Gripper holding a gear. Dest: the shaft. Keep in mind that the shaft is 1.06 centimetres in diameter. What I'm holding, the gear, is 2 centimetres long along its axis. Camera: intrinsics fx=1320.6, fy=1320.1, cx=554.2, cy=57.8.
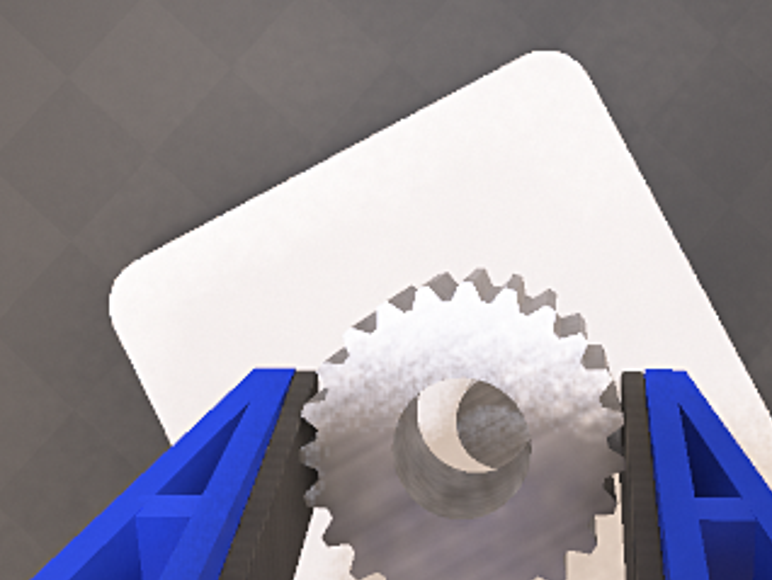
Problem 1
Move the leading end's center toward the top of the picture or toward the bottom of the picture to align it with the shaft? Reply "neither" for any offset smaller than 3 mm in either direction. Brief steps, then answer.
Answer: Leading end at (476, 411), shaft at (502, 421)
Gap along the axis ≈ 4.8 mm
Pushed straight on, it lands at (479, 403)
Its miss has a component of 17.3 px toward the top of the picture
Scale that way ≈ 9.06 px/mm
Offset = 17.3 / 9.06 = 1.9 mm
Final answer: neither

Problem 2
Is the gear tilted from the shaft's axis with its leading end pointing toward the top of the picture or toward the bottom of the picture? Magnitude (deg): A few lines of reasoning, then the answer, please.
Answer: Leading end at (476, 411)
20 mm back along its center line: (462, 447)
If it were straight, that would be at (462, 447)
The difference has a component of 0.3 px toward the bottom of the picture
At about 10.89 px/mm, that's 0.3 / 10.89 = 0.0 mm
Its back end leans asin(0.0 / 20) = 0° that way
Final answer: 0°

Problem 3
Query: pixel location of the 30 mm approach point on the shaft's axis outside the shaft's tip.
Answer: (486, 480)

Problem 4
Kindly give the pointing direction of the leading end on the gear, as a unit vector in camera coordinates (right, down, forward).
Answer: [0.01, 0.09, 1.00]
